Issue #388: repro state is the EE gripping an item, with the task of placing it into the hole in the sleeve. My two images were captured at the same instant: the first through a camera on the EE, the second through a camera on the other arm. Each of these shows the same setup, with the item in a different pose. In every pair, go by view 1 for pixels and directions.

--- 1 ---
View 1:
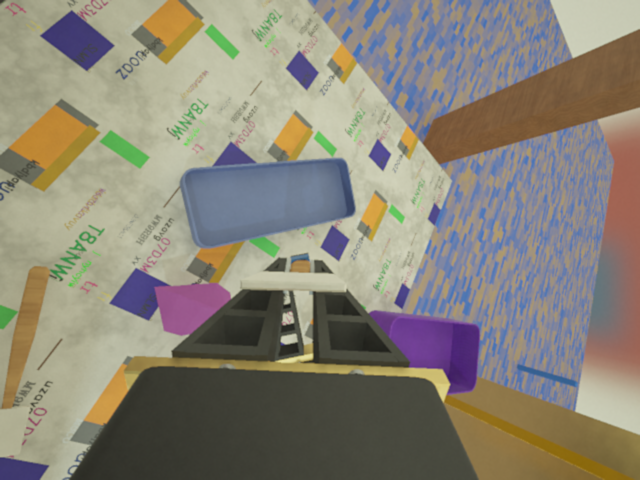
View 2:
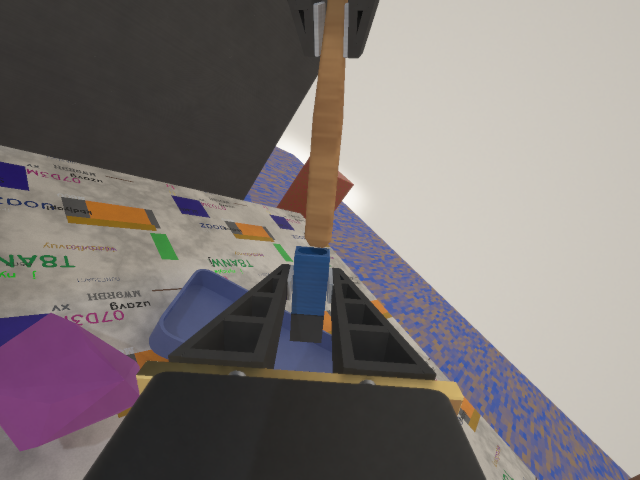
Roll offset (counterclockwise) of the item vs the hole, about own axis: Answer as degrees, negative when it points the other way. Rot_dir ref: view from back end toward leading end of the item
-13

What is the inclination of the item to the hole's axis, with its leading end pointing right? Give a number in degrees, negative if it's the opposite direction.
1

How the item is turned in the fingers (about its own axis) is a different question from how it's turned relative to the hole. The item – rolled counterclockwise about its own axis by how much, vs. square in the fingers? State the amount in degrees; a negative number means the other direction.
2

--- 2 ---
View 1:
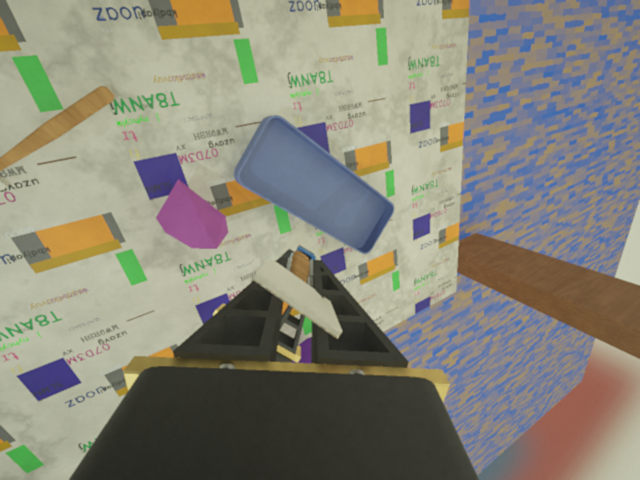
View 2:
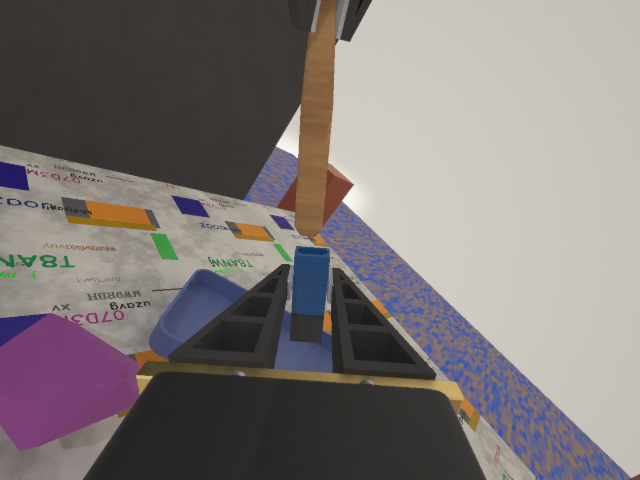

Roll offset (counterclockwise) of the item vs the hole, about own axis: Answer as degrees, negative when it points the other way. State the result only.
-5

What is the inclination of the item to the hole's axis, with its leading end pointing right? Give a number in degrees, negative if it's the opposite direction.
0

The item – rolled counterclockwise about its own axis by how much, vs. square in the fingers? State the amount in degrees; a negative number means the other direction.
-32

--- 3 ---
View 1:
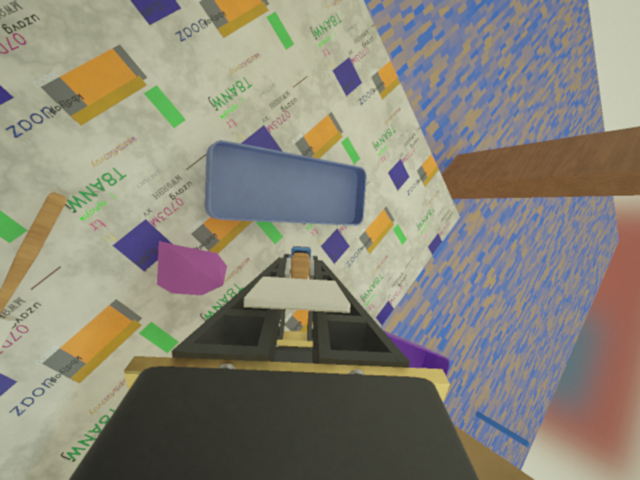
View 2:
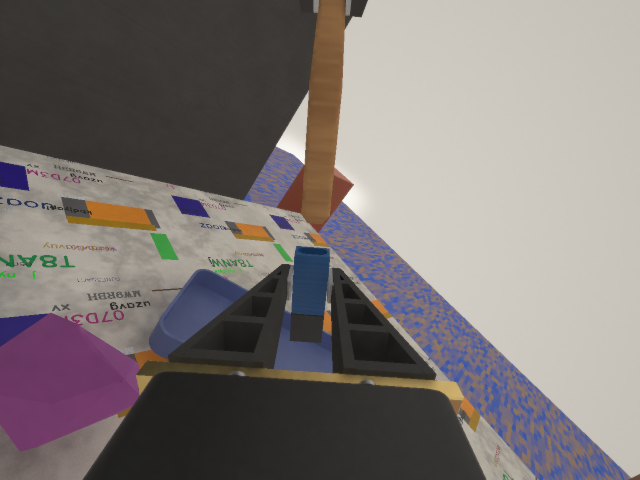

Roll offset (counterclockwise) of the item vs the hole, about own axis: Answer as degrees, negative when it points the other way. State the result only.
0

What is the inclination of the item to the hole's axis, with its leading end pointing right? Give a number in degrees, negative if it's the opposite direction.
0

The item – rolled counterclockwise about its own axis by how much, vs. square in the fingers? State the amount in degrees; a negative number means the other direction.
0
